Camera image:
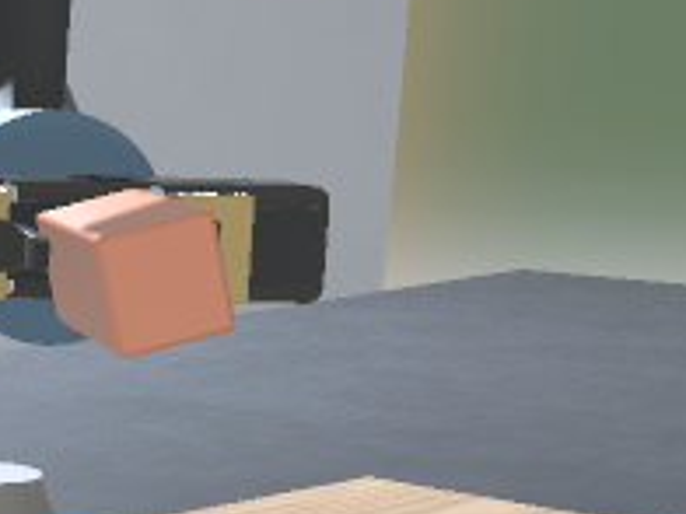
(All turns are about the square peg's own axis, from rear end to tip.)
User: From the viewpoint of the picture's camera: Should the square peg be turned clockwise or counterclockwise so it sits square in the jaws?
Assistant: clockwise

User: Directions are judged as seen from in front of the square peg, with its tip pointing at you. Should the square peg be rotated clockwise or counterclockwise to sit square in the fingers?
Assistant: clockwise

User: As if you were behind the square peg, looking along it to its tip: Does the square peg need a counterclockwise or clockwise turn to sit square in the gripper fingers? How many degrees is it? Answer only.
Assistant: counterclockwise, 15 degrees

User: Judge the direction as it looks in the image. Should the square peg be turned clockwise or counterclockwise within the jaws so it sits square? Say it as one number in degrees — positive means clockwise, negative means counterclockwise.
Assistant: 15
